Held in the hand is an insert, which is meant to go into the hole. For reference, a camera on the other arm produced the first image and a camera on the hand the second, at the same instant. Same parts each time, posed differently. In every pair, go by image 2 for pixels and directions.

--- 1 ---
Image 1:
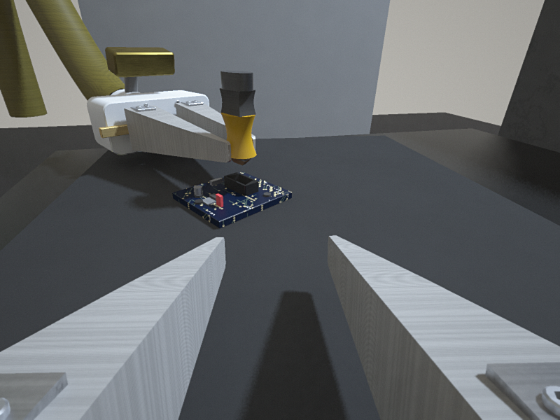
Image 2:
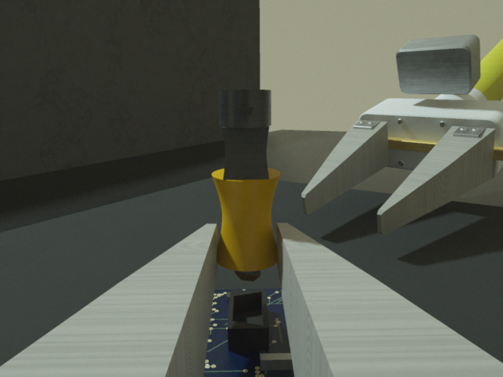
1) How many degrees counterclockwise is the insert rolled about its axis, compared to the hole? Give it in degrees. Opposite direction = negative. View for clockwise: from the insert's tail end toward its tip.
0

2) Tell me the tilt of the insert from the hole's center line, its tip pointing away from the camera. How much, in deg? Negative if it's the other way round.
0
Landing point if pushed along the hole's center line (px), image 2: (247, 307)
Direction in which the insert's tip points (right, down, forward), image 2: [0.01, 0.98, 0.22]
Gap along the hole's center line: 13.4 mm

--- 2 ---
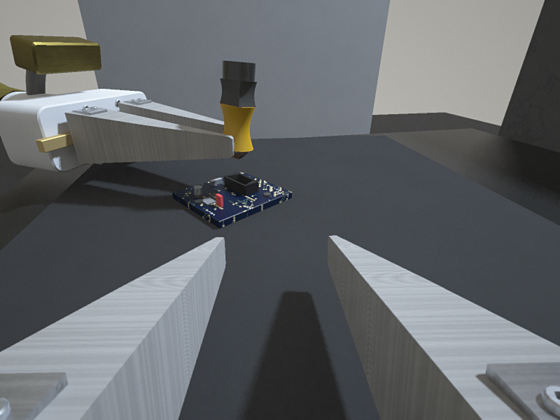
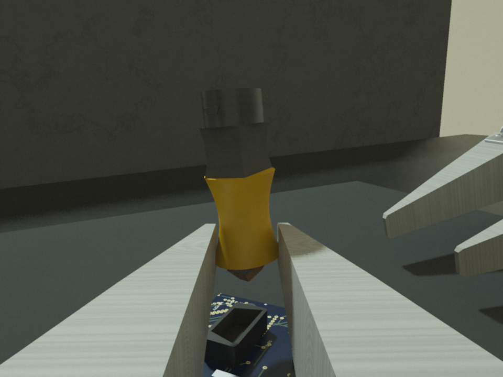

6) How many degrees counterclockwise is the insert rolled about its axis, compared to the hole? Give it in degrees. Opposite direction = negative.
0

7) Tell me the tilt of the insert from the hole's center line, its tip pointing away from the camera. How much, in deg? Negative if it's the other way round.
-3
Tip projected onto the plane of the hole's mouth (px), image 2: (250, 323)
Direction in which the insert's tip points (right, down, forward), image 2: [0.09, 0.98, 0.18]
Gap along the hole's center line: 20.0 mm
